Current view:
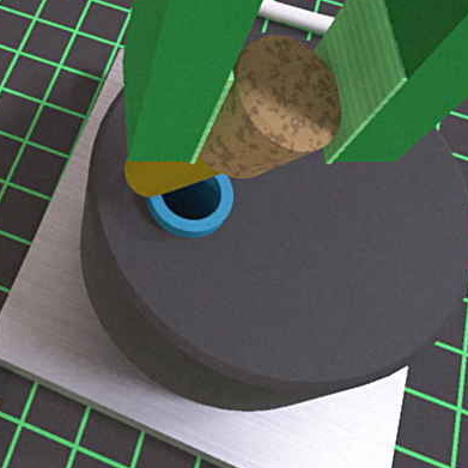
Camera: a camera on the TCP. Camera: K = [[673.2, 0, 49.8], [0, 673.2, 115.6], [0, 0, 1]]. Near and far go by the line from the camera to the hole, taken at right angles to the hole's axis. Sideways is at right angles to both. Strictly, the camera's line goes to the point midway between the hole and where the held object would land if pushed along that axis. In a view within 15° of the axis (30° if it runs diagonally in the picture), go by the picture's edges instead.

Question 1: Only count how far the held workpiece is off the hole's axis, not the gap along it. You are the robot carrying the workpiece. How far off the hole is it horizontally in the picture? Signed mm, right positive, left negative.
-9.8 mm

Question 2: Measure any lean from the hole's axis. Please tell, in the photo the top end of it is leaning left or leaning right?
right

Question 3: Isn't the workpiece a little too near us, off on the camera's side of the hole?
Yes

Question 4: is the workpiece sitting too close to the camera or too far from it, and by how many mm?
too close to the camera, 5.0 mm
